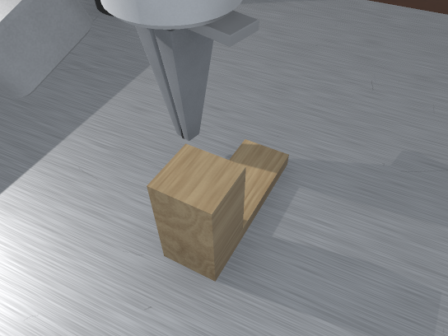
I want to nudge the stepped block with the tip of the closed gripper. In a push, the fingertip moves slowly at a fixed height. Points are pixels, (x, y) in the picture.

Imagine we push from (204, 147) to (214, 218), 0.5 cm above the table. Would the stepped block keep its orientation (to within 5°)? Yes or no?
No
